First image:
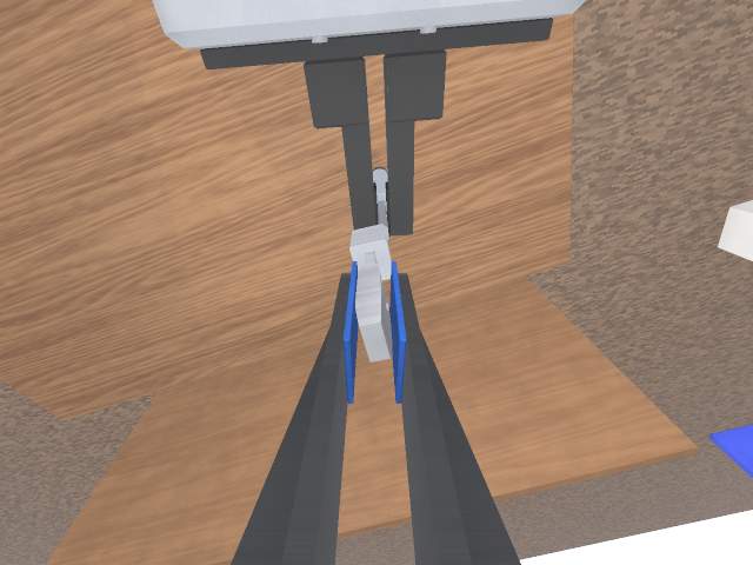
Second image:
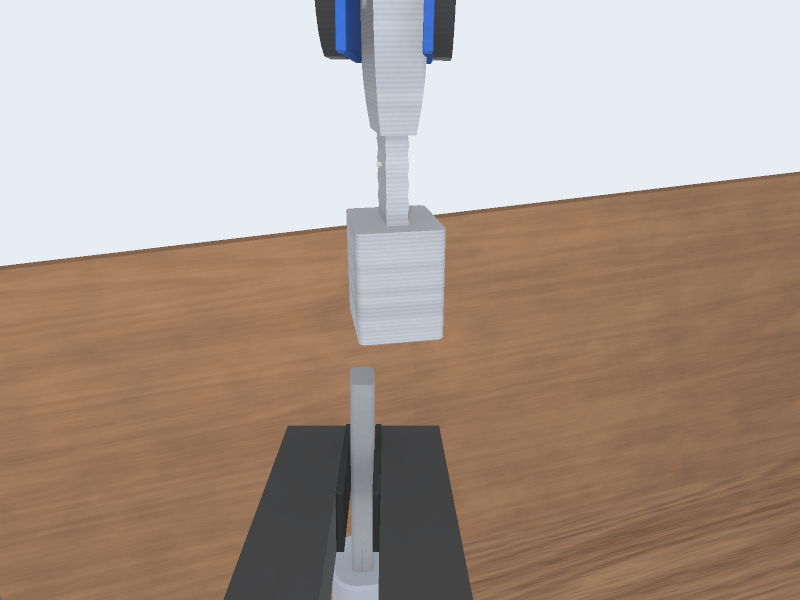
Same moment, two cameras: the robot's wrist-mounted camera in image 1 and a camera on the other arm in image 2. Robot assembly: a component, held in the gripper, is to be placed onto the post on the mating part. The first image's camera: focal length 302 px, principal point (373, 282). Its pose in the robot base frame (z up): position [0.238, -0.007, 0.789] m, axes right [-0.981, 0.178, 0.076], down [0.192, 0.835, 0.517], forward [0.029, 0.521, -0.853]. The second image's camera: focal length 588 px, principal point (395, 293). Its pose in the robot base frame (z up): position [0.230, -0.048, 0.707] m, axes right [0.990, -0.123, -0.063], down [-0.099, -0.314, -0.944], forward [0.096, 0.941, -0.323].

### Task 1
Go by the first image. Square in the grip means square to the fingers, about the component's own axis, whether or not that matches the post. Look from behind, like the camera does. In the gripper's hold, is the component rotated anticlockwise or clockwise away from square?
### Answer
It's rotated anticlockwise by 13.0 degrees.

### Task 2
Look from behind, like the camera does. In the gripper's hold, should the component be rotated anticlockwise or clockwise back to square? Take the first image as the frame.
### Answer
It should be rotated clockwise by 13.0 degrees.

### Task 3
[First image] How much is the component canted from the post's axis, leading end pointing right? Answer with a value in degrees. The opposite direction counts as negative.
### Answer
-1.2

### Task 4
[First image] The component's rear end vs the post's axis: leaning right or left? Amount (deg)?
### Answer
1.2° right

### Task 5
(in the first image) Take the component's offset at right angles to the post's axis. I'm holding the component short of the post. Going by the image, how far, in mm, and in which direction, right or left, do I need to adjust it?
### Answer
5.5 mm, right

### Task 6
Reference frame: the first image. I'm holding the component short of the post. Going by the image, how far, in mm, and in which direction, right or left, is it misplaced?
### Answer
5.5 mm, left

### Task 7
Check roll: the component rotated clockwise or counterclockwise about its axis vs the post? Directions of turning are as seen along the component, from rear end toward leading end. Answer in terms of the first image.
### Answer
Counterclockwise

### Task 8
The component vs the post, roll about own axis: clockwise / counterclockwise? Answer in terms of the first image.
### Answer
Counterclockwise

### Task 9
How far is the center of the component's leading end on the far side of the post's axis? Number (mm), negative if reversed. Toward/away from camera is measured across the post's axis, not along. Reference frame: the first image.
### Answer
0.8

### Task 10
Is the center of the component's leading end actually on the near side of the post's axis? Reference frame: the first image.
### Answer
No

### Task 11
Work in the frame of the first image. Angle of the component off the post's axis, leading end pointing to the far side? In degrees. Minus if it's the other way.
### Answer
2.9
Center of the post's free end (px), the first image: (383, 233)
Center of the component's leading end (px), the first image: (371, 244)
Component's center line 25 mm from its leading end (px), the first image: (372, 270)
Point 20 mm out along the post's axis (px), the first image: (385, 253)
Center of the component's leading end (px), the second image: (393, 322)
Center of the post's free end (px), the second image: (362, 375)
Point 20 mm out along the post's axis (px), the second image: (361, 268)
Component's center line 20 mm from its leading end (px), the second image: (392, 210)
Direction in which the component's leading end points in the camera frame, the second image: [0.01, 0.93, 0.37]
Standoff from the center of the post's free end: 10.0 mm
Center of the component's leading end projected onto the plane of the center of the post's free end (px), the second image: (393, 374)
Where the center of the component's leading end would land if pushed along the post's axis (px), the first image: (371, 235)
